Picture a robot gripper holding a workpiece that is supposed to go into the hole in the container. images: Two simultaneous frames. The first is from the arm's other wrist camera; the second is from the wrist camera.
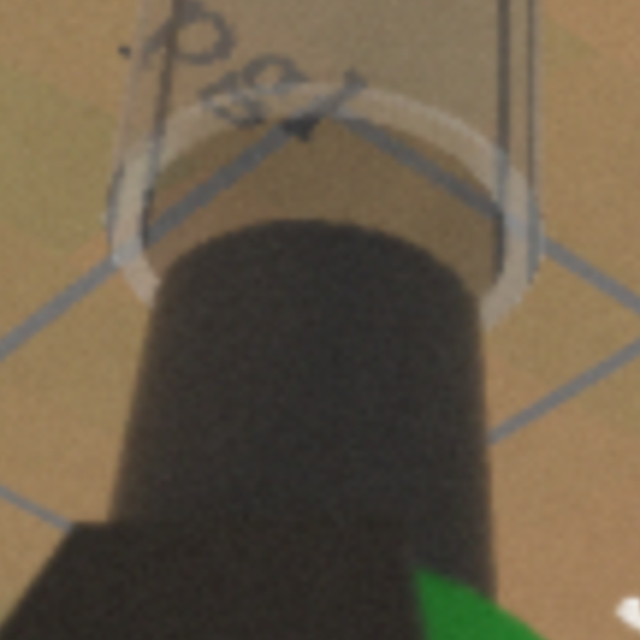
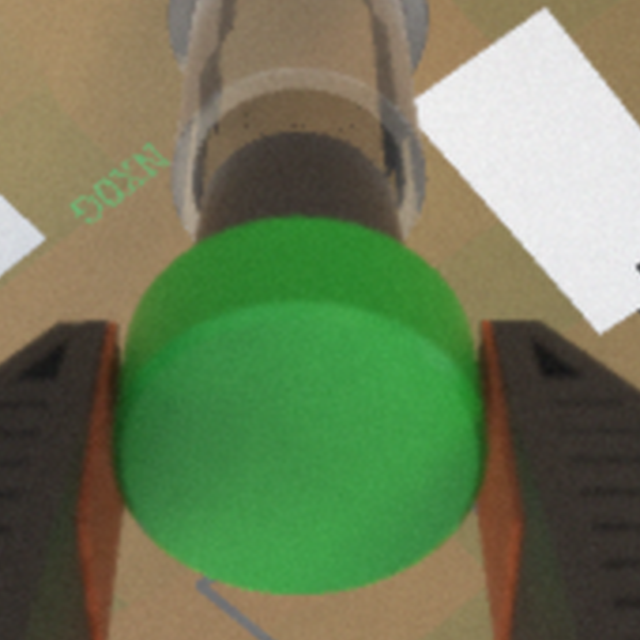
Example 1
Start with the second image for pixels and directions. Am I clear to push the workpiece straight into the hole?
Yes. It's lined up and straight, so push it straight in.
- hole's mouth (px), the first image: (322, 242)
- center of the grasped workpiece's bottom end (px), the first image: (316, 329)
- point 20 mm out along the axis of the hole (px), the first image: (303, 503)
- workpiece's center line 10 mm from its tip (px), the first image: (306, 462)
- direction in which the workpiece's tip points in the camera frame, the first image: [0.00, -0.72, 0.69]
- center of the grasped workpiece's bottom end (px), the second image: (298, 217)
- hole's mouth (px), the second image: (298, 184)
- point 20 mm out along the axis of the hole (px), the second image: (298, 285)
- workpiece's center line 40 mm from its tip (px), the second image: (299, 462)
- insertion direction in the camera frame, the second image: [-0.01, -0.62, 0.78]
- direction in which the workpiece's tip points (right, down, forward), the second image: [-0.01, -0.62, 0.78]
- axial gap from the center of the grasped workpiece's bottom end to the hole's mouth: 7.1 mm
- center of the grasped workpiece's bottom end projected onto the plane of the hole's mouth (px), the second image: (298, 184)
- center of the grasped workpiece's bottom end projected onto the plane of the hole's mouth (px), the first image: (322, 242)
